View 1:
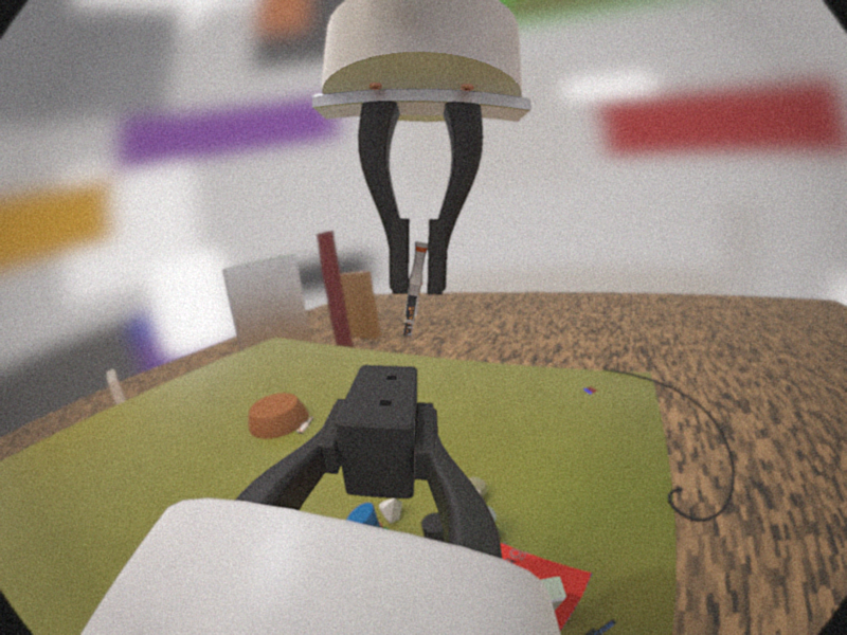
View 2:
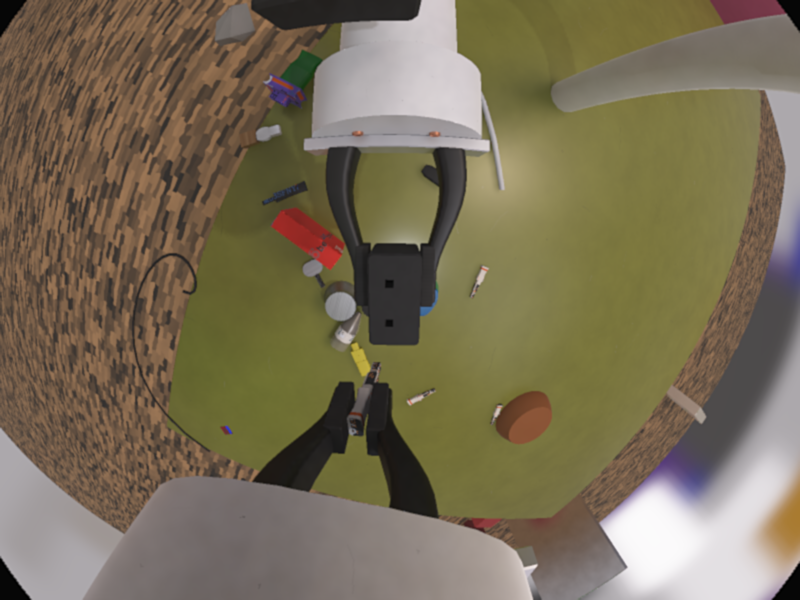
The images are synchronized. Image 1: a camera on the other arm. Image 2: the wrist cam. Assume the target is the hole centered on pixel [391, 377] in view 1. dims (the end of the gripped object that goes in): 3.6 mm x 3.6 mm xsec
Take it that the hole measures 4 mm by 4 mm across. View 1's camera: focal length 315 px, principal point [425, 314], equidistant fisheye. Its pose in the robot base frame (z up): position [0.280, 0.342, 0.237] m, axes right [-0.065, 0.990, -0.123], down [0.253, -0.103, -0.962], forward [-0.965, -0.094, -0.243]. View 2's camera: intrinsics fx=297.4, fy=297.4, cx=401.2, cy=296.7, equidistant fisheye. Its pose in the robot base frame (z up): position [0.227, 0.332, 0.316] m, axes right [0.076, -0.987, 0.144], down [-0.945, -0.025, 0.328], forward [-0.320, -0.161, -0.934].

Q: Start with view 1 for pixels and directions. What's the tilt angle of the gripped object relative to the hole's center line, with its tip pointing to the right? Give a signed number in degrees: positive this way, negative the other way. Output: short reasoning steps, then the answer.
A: Tip at [407, 336]
30 mm back along its center line: [417, 267]
If it were straight, that would be at [407, 266]
The difference has a component of 10.4 px to the right
At about 2.4 px/mm, that's 10.4 / 2.4 = 4.3 mm
Its tail end leans asin(4.3 / 30) = 8° that way, so its tip points to the left
Final answer: -8

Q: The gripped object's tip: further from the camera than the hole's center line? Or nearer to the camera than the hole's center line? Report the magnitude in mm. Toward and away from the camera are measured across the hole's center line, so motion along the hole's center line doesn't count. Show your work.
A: View 1: tip at [407, 336], hole at [391, 377]
View 2: tip at [377, 364], hole at [389, 323]
Let g be the gap along the axis, d the offset away from view 1's camera, and s the offset to the right in view 1
s ≈ 6.5 mm
In view 1 it looks 17.9 mm out along the axis: 0.9 g + 0.44 d - 0.01 s = 17.9
In view 2 it looks 20.3 mm out along the axis: 0.41 g + 0.9 d + 0.16 s = 20.3
Solving: g = 12.2 mm, d = 15.8 mm
Final answer: Further, 15.8 mm

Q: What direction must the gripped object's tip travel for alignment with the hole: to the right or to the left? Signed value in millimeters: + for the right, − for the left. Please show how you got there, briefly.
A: Tip at [407, 336], hole at [391, 377]
Gap along the axis ≈ 12.3 mm
Pushed straight in, it lands at [406, 362]
Its miss has a component of 15.4 px to the right
Scale that way ≈ 2.36 px/mm
Offset = 15.4 / 2.36 = 6.5 mm
Final answer: -6.5

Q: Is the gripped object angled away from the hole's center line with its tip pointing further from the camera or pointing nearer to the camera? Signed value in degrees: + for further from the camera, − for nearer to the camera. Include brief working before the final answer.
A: If it were straight, the gripped object would be seen about 72° from end-on
It's seen about 76° from end-on
Its tail end leans 76 - 72 = 4° further from the camera, so its tip points nearer to the camera
Final answer: -4
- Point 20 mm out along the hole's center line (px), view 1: [390, 329]
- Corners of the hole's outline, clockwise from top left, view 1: [387, 375], [397, 375], [396, 379], [386, 379]
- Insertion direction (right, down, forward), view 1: [-0.02, 0.97, 0.25]
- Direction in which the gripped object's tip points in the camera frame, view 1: [-0.16, 0.97, 0.17]
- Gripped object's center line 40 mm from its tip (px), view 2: [355, 426]
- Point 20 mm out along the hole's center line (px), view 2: [387, 342]
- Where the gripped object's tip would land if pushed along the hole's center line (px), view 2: [379, 352]

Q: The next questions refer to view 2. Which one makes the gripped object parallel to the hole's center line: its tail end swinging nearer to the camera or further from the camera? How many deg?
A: Nearer, 5°

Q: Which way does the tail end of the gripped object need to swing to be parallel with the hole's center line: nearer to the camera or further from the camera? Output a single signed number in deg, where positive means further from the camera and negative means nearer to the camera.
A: -5

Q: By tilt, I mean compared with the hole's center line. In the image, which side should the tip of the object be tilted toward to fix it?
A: Left

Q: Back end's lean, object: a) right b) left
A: b
